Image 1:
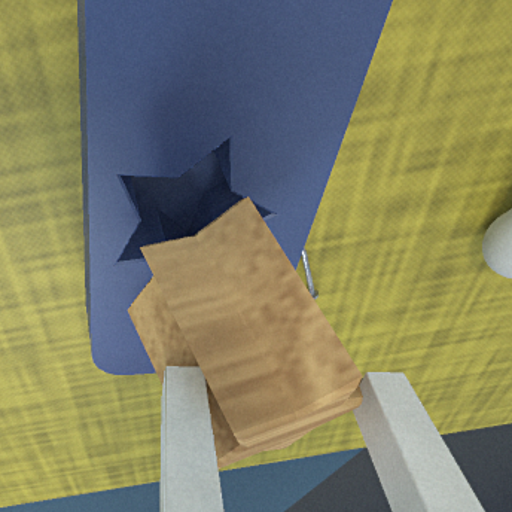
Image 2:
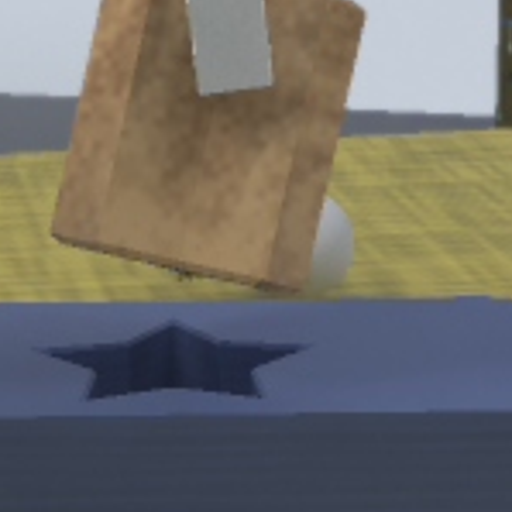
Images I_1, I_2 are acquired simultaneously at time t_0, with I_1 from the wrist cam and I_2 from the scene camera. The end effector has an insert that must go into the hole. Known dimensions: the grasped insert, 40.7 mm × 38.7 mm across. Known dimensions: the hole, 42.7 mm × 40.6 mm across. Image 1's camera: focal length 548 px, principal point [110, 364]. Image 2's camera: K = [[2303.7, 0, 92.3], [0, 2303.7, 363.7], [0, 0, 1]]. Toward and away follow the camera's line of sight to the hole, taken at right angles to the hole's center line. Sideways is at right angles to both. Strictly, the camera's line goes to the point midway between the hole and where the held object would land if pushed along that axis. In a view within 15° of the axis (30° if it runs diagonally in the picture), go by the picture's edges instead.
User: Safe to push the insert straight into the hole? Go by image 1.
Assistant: Not yet. Tilt the insert's tail end 9 degrees left and 19 degrees to the near side, pivoting on its leading end. Shift the insert 1 mm right. Then push it straight in.
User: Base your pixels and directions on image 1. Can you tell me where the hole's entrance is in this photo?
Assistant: [188, 219]
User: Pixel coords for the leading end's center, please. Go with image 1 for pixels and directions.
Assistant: [196, 259]
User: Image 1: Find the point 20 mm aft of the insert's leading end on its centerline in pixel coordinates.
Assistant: [234, 327]
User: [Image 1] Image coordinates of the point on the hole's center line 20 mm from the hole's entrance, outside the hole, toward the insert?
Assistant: [205, 270]
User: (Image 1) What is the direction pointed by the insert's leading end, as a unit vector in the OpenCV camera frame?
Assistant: [-0.36, -0.85, 0.39]
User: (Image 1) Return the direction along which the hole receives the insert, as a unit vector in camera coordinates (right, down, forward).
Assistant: [-0.11, -0.77, 0.63]
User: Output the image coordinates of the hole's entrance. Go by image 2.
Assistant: [173, 361]
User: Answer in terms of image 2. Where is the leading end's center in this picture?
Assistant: [175, 269]
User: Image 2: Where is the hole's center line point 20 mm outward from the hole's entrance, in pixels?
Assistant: [171, 236]
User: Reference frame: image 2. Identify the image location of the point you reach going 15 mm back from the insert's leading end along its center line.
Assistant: [197, 173]
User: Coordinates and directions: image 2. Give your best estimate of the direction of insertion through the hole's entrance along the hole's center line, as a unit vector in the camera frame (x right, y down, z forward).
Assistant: [0.02, 0.95, 0.30]
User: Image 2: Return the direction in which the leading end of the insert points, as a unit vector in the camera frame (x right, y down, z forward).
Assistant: [-0.22, 0.98, 0.03]
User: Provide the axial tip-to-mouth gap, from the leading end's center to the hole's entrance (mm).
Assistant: 15
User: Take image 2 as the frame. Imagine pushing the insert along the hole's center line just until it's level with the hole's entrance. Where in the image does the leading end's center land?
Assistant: [177, 363]
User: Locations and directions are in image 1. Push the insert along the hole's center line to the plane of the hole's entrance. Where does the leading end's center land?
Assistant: [184, 221]
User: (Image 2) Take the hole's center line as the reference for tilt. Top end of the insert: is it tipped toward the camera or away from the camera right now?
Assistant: away
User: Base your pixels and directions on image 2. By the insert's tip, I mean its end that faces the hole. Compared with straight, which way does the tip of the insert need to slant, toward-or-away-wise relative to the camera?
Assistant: Away from the camera
